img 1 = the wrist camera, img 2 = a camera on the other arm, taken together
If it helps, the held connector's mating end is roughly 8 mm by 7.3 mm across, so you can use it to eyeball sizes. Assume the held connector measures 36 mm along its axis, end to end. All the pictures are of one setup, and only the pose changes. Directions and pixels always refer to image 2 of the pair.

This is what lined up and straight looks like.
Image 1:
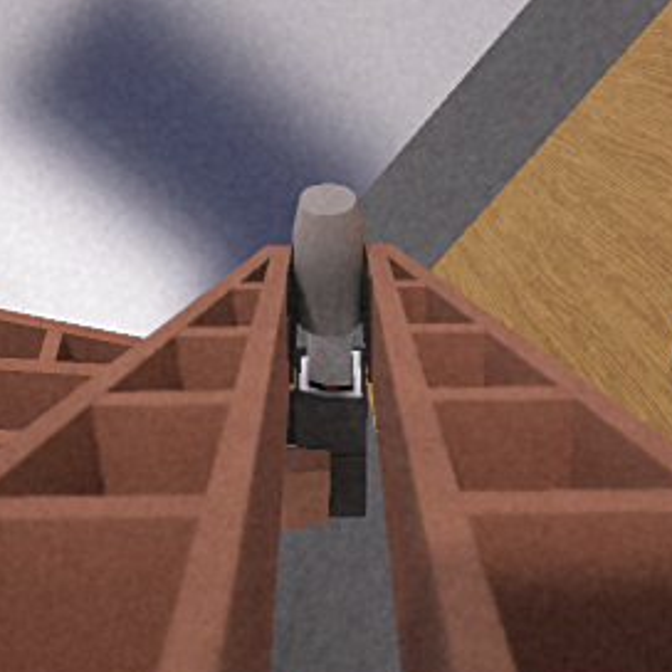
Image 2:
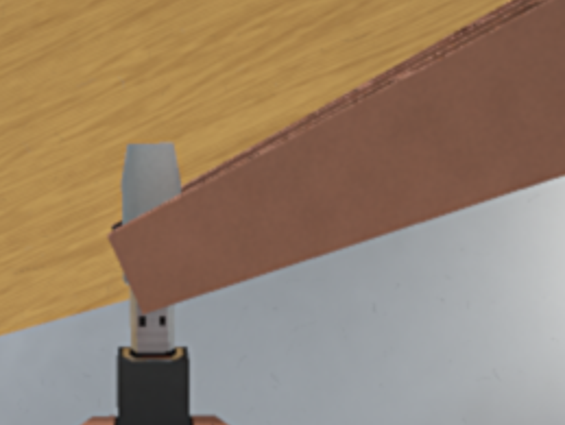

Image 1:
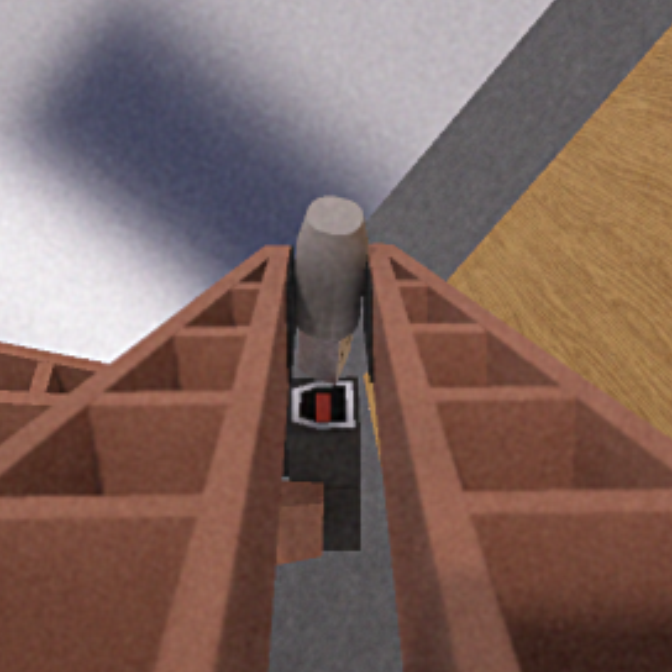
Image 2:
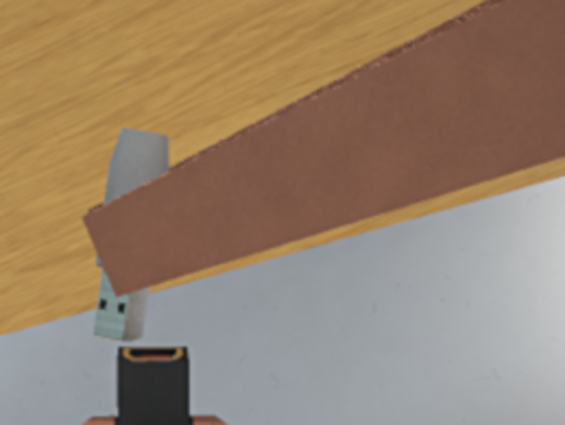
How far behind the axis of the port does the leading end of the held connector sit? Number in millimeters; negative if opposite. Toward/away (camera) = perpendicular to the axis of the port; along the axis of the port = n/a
0
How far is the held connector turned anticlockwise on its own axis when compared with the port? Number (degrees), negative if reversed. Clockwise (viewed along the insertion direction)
-20
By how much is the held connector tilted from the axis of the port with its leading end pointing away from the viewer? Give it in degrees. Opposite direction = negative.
-4
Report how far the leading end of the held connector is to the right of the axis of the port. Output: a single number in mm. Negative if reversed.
-7
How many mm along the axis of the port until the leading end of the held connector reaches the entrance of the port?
3 mm

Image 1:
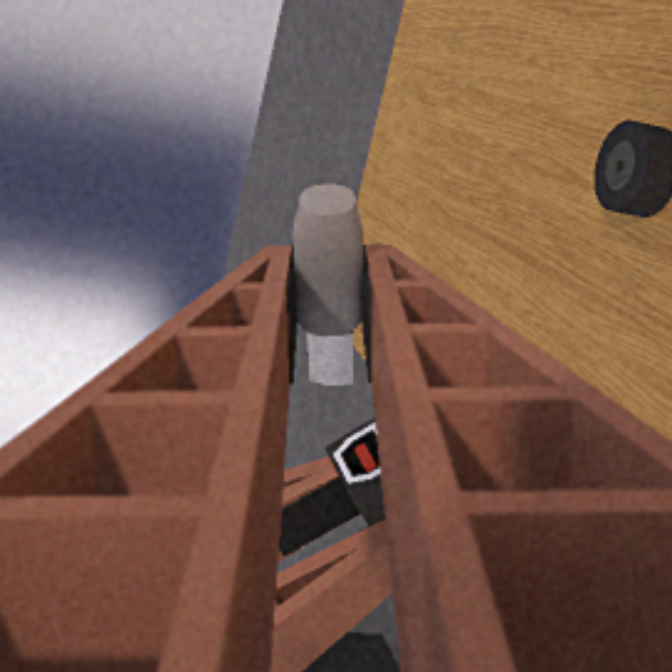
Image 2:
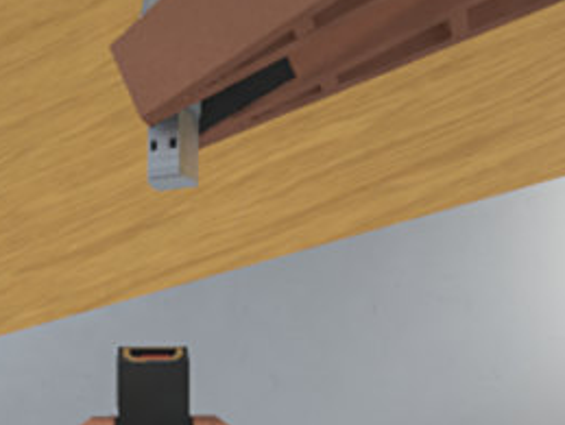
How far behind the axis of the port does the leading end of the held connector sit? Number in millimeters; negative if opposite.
3
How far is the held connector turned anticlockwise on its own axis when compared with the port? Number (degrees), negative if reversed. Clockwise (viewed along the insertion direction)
-20
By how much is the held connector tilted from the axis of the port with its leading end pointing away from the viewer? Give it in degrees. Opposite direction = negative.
-20
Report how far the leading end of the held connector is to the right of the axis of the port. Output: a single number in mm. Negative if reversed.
3
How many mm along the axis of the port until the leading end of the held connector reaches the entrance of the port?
30 mm

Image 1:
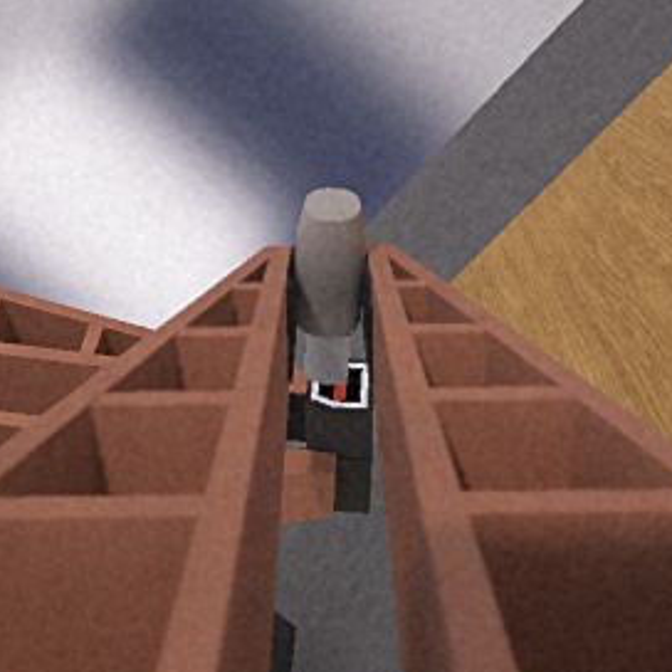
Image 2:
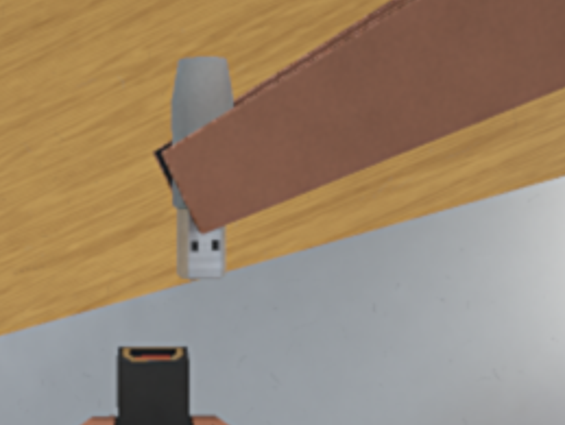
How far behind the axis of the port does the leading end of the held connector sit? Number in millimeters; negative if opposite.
-2
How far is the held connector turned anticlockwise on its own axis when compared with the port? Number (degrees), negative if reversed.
5
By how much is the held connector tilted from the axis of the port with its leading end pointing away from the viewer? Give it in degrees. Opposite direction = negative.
-3
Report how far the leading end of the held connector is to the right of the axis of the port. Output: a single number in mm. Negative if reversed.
9
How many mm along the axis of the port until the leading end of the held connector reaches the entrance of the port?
14 mm

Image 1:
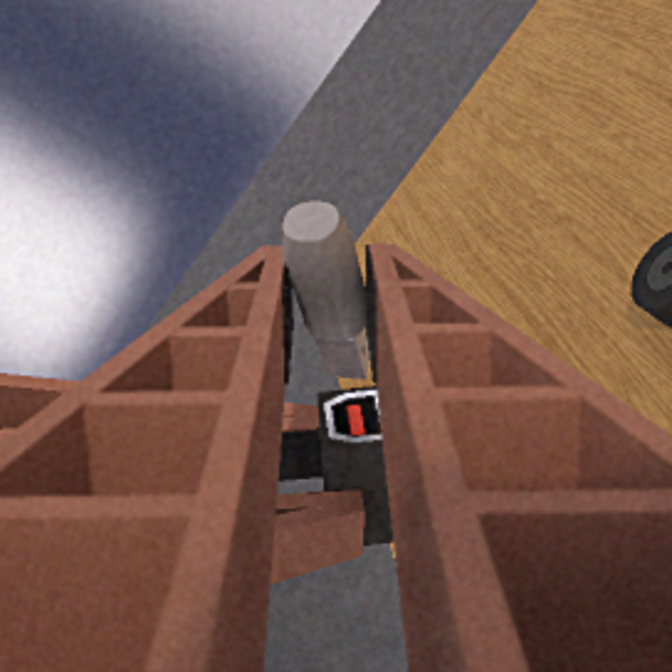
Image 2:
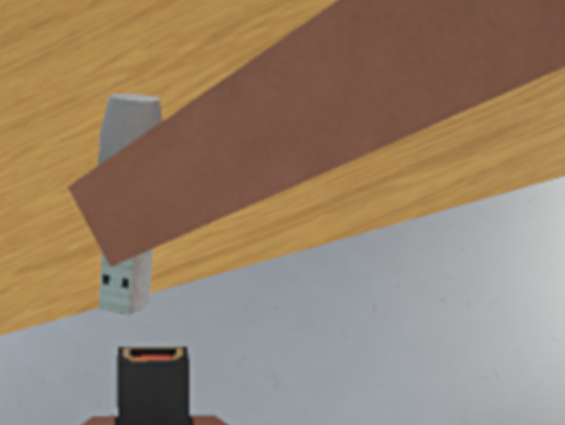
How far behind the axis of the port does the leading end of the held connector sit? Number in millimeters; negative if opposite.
0
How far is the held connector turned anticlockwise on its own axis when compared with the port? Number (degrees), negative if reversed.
-19
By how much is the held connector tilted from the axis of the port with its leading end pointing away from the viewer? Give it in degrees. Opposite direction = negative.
9
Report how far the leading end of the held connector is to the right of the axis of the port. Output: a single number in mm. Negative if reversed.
-6
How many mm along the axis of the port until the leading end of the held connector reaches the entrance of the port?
9 mm
